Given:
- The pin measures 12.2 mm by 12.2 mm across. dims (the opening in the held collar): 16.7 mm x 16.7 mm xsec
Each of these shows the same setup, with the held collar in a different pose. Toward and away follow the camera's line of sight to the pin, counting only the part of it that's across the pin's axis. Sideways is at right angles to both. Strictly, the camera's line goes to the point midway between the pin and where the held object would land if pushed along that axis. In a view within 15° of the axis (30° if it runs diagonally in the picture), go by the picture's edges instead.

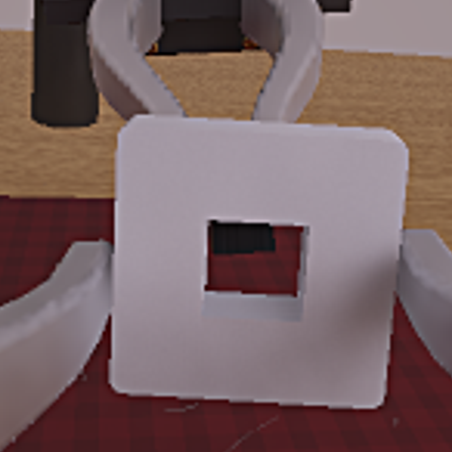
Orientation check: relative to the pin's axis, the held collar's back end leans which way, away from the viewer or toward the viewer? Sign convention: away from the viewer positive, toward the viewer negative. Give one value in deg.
1
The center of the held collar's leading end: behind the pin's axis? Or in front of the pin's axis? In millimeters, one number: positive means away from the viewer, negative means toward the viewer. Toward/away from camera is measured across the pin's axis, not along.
2
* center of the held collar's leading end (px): [254, 249]
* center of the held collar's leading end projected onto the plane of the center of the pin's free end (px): [245, 231]
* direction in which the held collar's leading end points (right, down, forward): [0.02, -0.18, 0.98]
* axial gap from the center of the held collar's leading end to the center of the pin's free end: 13 mm

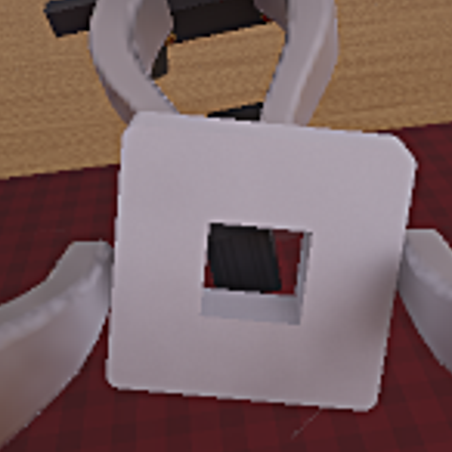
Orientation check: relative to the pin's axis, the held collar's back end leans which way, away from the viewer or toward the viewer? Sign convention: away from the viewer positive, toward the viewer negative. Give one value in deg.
0
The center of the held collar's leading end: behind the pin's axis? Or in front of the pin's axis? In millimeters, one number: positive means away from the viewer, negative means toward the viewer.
-5
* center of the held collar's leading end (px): [253, 249]
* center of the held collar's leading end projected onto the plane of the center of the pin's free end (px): [253, 239]
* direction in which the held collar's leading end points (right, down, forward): [0.01, -0.24, 0.97]
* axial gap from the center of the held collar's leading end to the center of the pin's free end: 4 mm

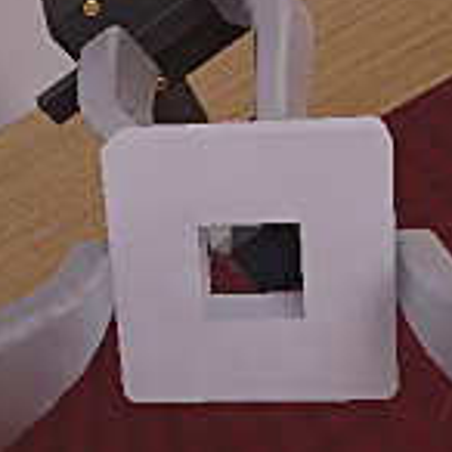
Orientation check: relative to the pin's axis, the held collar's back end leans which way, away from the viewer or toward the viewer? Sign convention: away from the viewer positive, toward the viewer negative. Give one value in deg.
1
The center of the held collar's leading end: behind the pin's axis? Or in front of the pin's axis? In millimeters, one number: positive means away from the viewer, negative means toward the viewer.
-3
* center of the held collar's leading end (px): [254, 249]
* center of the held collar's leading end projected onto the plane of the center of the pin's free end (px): [254, 244]
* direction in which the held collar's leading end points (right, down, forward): [0.08, -0.20, 0.98]
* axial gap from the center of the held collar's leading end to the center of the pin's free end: 3 mm
